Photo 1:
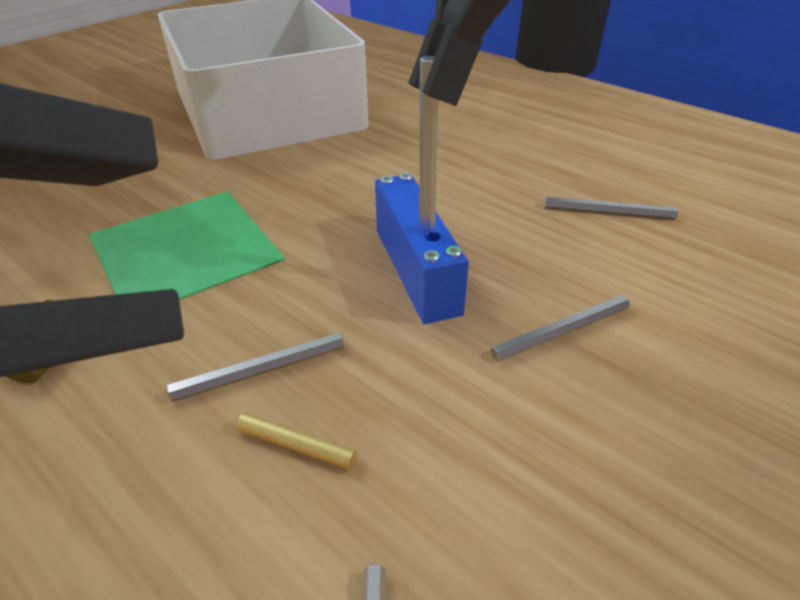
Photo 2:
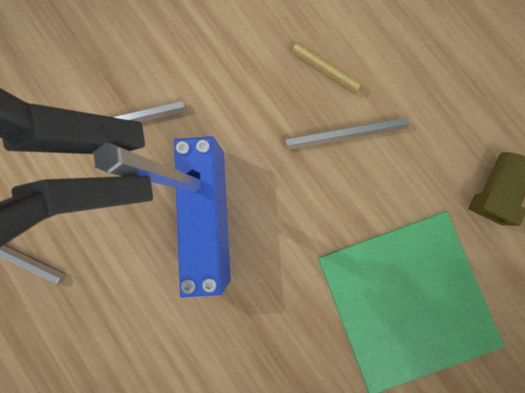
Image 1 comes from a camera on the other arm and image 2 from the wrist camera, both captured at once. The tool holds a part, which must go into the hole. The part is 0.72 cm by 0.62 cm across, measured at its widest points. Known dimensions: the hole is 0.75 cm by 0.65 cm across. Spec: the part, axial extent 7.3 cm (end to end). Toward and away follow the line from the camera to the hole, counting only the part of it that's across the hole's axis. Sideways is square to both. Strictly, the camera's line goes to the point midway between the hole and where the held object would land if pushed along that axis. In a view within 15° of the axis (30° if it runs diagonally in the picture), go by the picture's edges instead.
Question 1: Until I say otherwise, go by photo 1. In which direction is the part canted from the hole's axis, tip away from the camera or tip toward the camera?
toward

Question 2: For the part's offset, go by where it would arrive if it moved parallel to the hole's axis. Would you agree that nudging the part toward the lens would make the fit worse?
No

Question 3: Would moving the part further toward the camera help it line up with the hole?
Yes

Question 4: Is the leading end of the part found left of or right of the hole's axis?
left

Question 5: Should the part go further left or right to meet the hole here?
right

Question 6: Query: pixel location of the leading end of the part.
(427, 227)

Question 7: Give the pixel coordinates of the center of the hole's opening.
(432, 236)

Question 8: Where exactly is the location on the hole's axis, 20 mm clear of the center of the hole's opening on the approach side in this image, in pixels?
(434, 197)

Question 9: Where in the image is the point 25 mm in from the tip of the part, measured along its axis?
(427, 176)

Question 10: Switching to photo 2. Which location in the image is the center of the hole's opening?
(193, 177)

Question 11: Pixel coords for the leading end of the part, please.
(194, 184)

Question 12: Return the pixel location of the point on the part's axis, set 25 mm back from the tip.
(177, 179)

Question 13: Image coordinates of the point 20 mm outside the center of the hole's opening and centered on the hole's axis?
(179, 170)

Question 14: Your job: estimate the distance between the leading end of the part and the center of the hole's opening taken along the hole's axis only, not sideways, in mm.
2.4

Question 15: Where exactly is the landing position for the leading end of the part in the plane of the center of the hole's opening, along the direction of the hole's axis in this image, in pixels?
(195, 185)

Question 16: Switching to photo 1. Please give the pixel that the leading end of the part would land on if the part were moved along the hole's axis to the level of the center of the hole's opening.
(426, 231)
